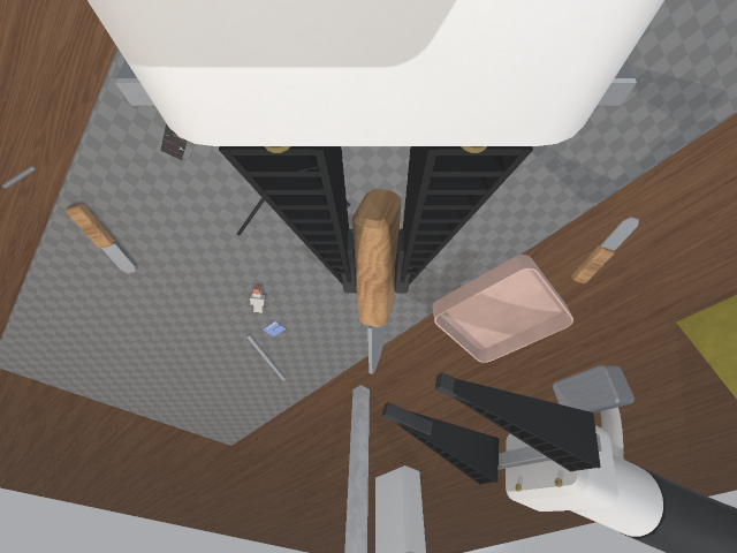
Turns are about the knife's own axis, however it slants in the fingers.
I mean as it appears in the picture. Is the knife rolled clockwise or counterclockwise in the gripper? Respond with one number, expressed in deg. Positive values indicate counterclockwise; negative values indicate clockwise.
-18
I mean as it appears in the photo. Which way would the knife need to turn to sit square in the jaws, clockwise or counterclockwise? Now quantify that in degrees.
Counterclockwise, 18 deg
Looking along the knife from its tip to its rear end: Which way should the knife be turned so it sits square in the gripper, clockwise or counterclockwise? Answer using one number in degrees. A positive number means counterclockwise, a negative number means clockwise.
-18
